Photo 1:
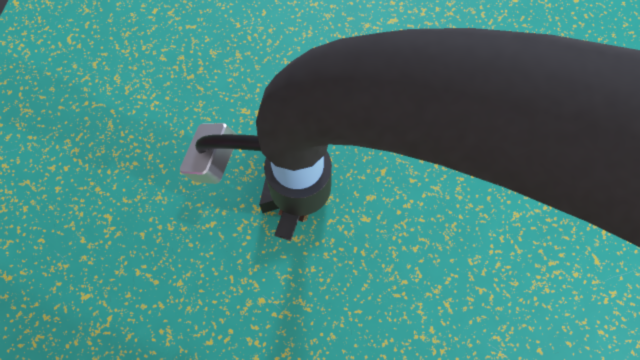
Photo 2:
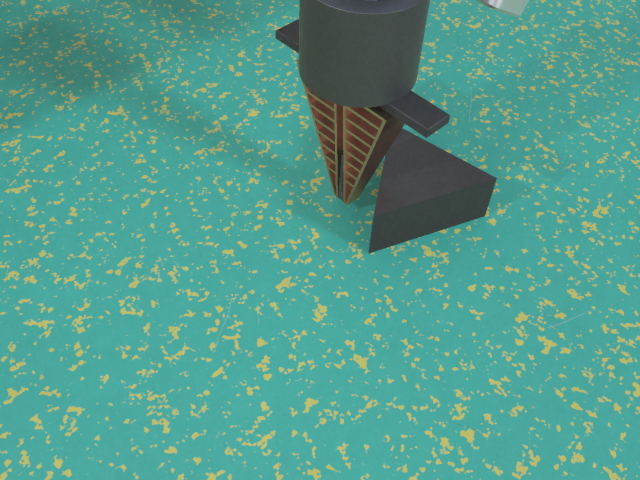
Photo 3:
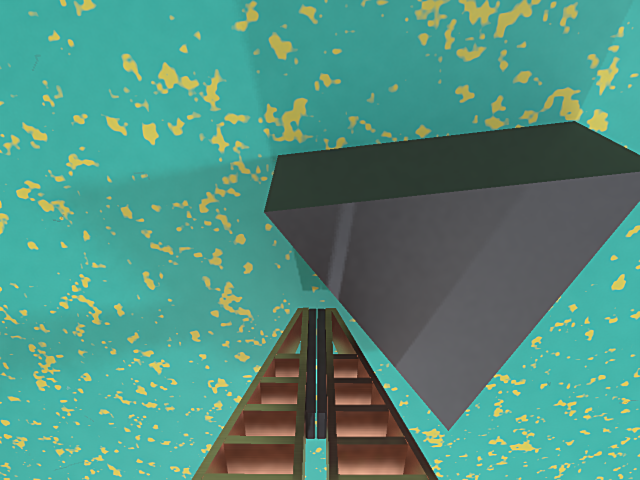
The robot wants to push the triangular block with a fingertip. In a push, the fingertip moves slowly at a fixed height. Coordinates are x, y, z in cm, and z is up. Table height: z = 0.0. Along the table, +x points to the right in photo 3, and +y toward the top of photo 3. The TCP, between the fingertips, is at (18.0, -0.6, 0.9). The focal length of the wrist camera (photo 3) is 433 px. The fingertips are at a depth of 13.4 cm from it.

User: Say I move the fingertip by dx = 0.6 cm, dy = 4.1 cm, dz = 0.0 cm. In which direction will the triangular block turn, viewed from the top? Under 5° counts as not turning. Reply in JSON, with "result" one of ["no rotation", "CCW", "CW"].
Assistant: {"result": "CW"}
